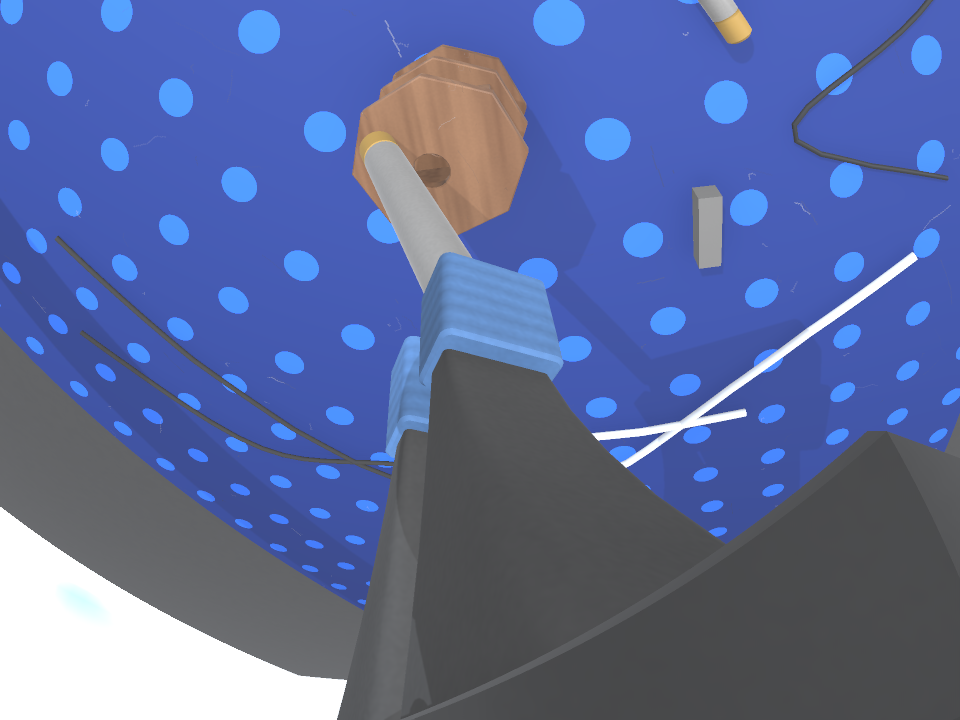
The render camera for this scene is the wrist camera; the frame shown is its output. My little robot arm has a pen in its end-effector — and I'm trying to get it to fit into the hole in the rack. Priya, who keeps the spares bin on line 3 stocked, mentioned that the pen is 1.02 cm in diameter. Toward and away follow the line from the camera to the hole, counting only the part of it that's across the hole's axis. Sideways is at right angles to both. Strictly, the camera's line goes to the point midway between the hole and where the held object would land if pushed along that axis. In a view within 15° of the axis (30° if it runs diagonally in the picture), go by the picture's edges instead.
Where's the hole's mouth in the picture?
(431, 171)
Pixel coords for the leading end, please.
(377, 147)
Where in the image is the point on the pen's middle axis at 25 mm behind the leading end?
(395, 181)
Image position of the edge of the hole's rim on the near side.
(439, 156)
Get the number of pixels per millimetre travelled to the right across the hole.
3.5
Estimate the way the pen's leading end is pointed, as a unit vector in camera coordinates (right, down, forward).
[-0.34, -0.65, 0.68]
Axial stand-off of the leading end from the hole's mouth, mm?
1.8 mm
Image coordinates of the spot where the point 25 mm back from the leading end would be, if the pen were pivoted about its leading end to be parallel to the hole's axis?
(353, 186)
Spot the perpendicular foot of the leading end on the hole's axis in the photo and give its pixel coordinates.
(430, 174)
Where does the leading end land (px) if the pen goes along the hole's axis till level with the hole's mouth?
(378, 145)
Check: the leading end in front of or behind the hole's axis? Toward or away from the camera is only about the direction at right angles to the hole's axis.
in front
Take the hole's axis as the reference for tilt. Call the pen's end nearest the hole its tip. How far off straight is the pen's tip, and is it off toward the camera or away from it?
11.9°, away from the camera
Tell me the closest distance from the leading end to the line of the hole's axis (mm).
16.7
